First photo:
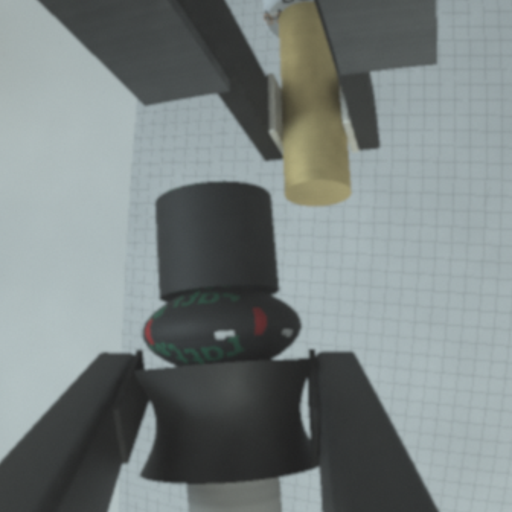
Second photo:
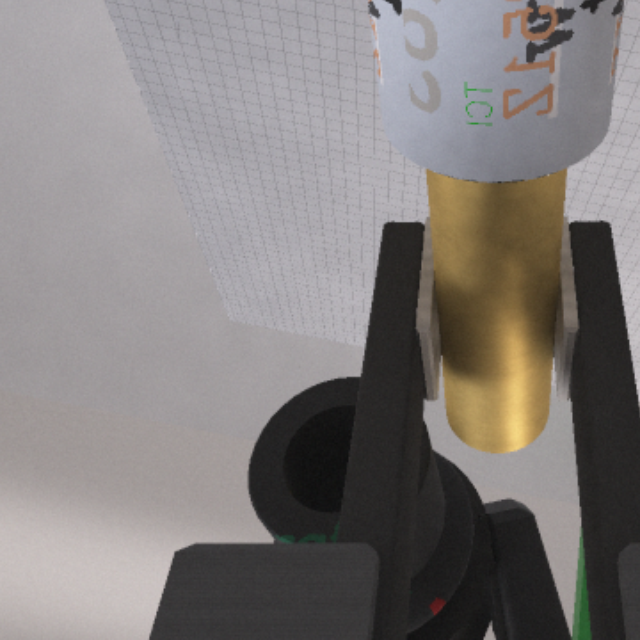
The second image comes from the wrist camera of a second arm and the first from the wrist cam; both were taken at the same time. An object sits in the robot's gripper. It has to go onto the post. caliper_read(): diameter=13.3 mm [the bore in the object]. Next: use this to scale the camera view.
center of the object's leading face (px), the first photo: [213, 199]
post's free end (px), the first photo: [318, 193]
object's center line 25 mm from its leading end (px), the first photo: [222, 334]
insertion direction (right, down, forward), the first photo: [0.00, -0.96, 0.27]
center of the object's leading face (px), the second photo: [339, 456]
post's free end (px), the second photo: [497, 406]
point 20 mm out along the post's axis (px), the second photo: [497, 490]
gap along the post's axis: 1 mm
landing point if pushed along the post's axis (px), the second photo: [337, 449]
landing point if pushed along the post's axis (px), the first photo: [213, 192]

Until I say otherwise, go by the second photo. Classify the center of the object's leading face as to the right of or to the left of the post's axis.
left

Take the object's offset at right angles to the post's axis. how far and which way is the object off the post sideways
20 mm left

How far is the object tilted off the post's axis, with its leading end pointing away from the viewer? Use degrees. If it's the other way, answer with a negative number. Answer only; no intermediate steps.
-6

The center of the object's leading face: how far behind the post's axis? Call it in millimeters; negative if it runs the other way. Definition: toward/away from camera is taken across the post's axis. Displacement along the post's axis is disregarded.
-2

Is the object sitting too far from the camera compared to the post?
No

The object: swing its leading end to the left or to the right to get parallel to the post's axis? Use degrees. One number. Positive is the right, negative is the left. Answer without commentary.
+4

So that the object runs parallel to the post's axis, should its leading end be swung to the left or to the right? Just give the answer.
right
